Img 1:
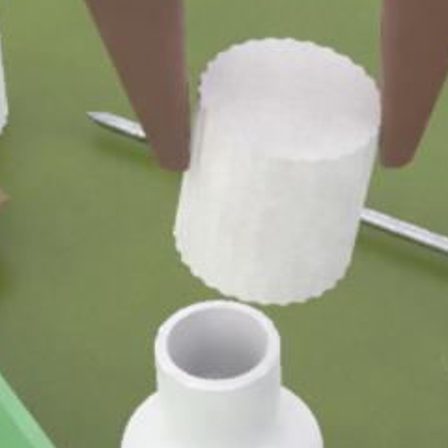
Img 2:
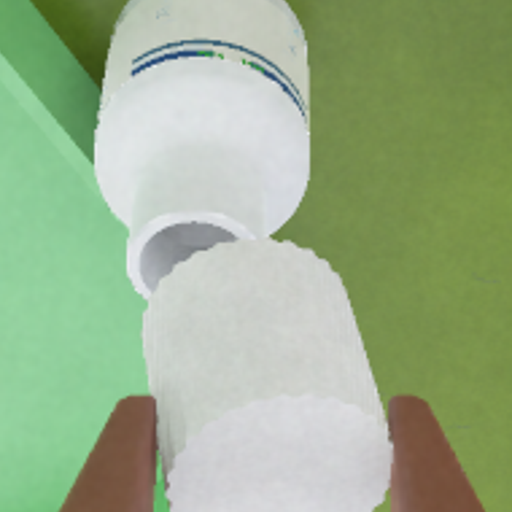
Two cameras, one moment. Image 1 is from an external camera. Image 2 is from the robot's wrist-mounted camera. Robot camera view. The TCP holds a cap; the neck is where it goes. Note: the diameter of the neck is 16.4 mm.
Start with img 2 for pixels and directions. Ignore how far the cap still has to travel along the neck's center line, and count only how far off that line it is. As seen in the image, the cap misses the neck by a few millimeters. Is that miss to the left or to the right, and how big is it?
To the right, 5.9 mm
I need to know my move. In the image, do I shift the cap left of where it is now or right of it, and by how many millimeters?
Left of it, 5.9 mm
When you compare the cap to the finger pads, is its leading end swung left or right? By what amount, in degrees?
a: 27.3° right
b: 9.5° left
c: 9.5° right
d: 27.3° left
b
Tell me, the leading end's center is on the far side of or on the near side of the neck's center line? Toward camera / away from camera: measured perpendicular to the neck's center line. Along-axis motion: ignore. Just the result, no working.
near side
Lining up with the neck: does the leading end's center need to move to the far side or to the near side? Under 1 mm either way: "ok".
far side
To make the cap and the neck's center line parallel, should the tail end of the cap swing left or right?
left
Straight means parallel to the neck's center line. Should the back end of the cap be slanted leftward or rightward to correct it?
It should be slanted leftward.
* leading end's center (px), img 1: [262, 241]
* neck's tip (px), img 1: [217, 343]
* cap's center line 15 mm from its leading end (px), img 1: [280, 153]
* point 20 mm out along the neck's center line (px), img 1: [212, 231]
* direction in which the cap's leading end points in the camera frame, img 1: [-0.11, 0.67, 0.74]
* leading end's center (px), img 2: [245, 321]
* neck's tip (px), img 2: [195, 267]
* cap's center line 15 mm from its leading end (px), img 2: [267, 416]
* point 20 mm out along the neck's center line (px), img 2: [188, 383]
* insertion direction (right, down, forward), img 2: [0.00, -0.70, 0.72]
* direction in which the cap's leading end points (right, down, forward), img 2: [-0.16, -0.68, 0.71]
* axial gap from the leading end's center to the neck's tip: 14.3 mm
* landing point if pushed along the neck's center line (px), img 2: [247, 240]
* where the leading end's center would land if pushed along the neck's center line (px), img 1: [264, 320]
